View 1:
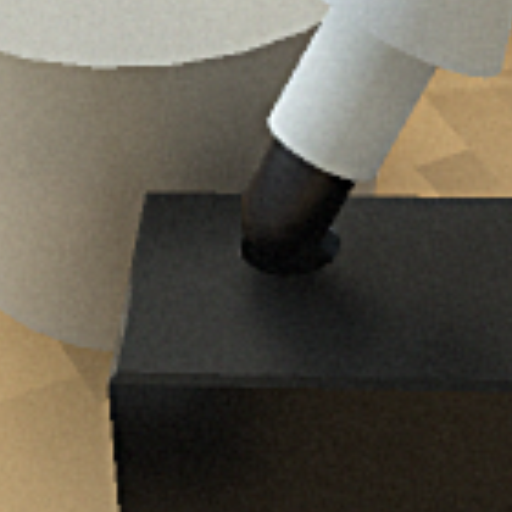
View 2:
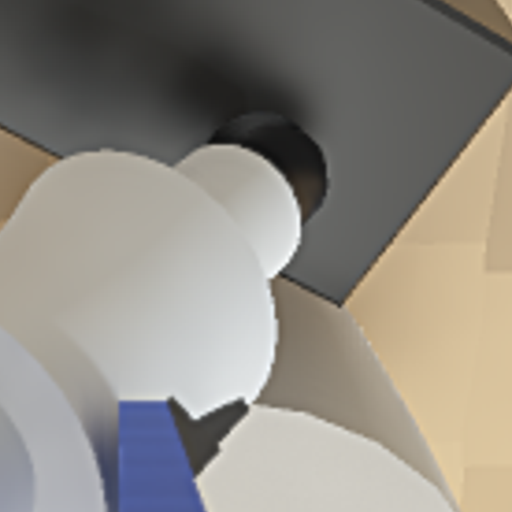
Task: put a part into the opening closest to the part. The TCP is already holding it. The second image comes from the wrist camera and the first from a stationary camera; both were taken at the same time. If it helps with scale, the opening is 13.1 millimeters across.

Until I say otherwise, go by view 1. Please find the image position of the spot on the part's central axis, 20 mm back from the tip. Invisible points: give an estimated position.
(340, 114)
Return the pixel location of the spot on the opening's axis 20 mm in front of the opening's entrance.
(284, 121)
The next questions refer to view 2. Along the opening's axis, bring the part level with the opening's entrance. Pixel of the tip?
(290, 149)
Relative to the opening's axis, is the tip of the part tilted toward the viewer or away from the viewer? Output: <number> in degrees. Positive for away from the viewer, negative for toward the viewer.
+11
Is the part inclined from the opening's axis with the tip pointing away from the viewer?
yes
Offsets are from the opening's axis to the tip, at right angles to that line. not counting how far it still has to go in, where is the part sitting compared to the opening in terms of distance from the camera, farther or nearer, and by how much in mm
nearer, 0.8 mm
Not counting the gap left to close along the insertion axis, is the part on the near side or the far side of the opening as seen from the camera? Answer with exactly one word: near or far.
near
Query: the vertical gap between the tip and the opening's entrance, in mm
3.2
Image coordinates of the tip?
(293, 161)
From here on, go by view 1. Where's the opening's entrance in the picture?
(289, 244)
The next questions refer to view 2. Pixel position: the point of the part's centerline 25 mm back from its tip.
(190, 249)
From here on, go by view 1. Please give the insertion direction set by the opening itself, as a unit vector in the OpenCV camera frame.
[0.03, 0.85, 0.53]
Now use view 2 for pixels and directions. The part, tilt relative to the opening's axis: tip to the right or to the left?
right
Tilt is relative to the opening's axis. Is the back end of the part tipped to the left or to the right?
left
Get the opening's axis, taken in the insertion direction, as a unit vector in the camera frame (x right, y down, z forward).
[-0.02, -0.43, 0.90]
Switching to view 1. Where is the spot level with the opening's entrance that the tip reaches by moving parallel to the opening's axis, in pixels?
(270, 260)
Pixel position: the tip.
(269, 241)
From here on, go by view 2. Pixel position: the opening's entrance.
(257, 163)
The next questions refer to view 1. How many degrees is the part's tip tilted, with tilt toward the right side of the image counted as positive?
-30°
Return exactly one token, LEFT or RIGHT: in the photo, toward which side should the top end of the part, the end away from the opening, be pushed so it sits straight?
LEFT
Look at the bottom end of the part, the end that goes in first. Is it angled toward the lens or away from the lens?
toward
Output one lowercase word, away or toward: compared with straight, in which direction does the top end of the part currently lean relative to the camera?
away
